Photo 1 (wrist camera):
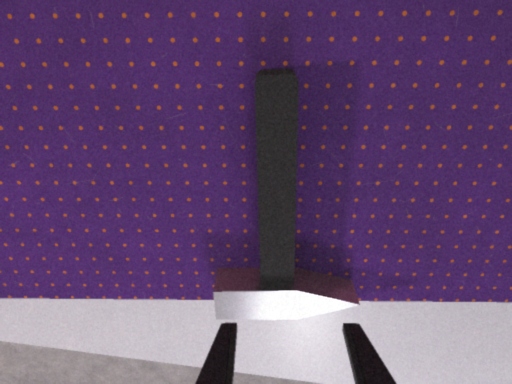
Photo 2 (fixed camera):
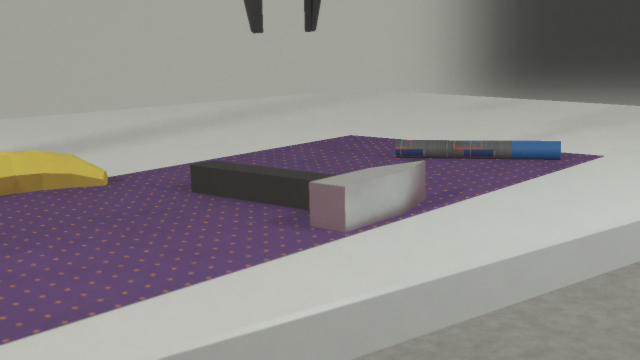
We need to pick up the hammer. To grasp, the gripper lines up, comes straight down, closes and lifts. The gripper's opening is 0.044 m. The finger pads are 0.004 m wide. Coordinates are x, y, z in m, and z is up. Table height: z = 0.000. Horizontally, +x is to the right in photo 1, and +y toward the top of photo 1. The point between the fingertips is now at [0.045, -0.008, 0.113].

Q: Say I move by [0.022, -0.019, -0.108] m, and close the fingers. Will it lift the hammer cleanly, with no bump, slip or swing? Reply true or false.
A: false

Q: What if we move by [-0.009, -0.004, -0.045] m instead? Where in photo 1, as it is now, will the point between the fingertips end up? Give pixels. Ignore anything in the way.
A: [266, 265]

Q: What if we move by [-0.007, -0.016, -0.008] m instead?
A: [272, 336]

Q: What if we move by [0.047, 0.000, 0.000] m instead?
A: [403, 327]

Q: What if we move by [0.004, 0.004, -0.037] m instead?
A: [293, 264]

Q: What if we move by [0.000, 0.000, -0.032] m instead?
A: [285, 276]

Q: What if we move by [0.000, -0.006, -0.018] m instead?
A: [286, 306]
